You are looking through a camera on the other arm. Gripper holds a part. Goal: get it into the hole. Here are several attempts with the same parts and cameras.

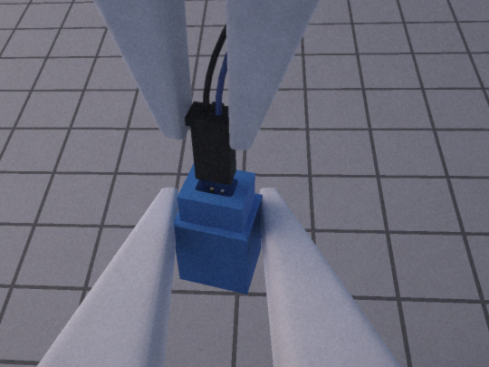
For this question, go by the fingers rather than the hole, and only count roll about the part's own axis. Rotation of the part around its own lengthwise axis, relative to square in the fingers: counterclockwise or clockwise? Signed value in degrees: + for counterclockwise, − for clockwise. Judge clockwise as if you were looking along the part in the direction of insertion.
0
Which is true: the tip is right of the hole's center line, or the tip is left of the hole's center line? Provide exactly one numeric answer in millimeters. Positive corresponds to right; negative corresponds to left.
-0.1
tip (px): (215, 175)
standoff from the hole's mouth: 3.2 mm

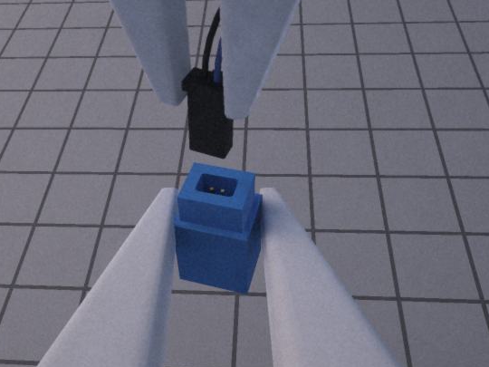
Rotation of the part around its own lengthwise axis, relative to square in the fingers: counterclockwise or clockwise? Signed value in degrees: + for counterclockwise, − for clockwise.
0
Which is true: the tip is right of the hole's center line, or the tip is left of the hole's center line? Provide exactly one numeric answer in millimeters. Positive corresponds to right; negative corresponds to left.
-0.7
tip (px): (211, 148)
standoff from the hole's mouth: 9.8 mm

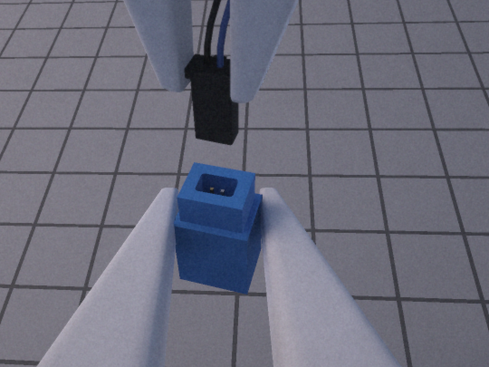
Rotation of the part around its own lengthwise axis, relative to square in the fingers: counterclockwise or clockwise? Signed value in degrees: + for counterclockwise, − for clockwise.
0
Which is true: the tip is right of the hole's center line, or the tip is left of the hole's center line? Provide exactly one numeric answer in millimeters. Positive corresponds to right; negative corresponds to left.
+0.7
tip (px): (217, 135)
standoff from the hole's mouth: 12.6 mm
